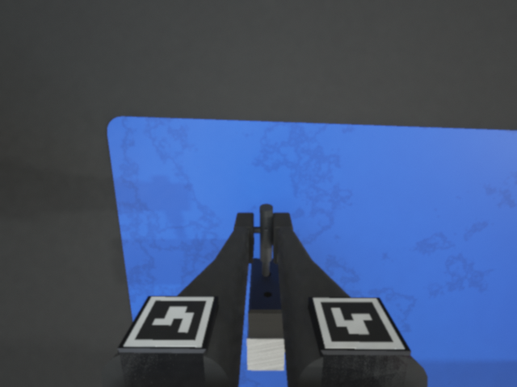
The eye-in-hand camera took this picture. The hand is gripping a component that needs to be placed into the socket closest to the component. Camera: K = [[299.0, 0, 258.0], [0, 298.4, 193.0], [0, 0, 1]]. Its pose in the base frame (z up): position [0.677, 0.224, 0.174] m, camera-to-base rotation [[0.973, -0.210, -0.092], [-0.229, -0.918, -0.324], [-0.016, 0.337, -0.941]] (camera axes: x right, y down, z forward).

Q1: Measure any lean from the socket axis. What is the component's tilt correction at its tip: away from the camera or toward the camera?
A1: The tip needs 11° toward the camera.
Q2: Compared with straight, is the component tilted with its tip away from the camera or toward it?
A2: It's tilted with its tip away from the camera.
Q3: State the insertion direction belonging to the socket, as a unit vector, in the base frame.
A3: [-0.23, -0.97, 0.00]
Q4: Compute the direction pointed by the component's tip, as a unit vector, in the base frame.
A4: [-0.22, -0.96, -0.19]
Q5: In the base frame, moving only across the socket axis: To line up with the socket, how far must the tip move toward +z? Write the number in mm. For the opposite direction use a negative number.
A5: -1.0
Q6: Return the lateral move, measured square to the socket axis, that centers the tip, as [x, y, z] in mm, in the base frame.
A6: [0.8, -0.2, -1.0]
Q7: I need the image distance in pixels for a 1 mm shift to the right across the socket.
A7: 1.7
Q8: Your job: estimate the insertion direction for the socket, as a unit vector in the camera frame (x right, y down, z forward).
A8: [0.00, 0.94, 0.34]
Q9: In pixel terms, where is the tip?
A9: [265, 274]
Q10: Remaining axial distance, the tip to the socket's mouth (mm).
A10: 0.5 mm
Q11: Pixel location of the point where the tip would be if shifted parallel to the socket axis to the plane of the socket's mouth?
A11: [265, 274]
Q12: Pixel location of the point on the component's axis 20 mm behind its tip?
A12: [266, 247]
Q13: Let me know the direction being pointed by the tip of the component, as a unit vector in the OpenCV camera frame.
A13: [0.01, 0.86, 0.51]
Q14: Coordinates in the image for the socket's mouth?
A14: [267, 273]
